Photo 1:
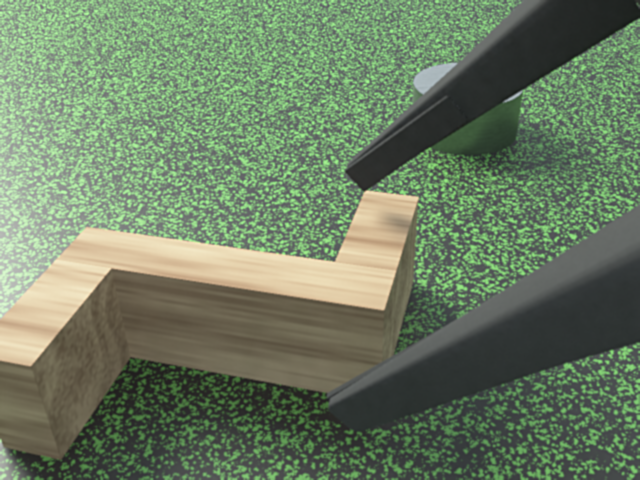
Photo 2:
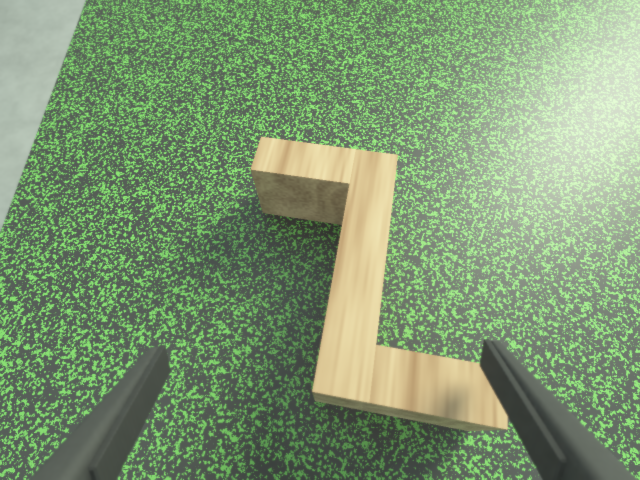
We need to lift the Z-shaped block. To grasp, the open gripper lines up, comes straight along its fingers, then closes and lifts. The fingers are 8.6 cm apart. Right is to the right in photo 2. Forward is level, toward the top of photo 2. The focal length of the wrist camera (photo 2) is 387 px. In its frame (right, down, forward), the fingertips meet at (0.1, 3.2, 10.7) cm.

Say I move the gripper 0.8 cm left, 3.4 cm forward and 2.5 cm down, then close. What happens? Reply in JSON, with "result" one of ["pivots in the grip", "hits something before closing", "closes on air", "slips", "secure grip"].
{"result": "secure grip"}

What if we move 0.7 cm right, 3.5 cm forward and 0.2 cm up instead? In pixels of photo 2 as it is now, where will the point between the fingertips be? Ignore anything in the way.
(345, 238)

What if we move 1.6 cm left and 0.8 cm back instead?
(265, 387)
